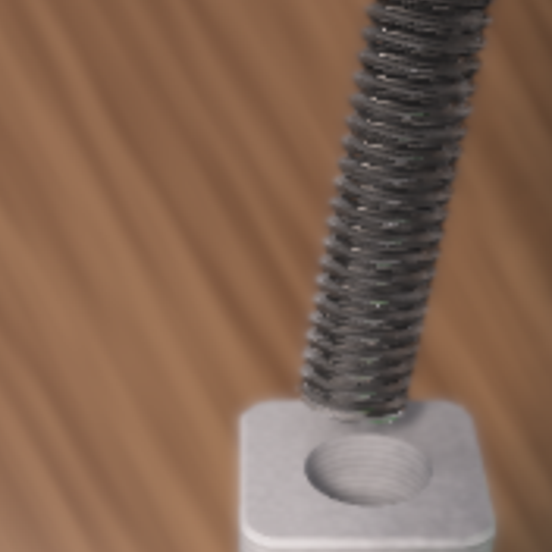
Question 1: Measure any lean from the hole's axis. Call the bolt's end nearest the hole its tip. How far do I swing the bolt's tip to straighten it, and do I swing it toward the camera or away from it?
9°, away from the camera

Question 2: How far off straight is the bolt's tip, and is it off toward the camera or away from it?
9°, toward the camera

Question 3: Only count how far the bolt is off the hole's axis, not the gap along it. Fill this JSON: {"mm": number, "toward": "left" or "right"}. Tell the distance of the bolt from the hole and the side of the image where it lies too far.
{"mm": 2, "toward": "left"}

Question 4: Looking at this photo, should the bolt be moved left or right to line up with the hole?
It should be moved right.

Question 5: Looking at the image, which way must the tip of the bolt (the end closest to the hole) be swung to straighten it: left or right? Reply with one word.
right

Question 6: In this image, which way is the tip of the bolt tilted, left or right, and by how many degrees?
Left, 7 degrees

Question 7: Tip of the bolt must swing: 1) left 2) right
2

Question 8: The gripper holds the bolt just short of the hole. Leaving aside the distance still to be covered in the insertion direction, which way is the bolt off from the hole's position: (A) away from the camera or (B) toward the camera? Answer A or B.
A

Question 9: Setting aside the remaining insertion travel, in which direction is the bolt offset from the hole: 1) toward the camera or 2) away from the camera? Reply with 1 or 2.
2
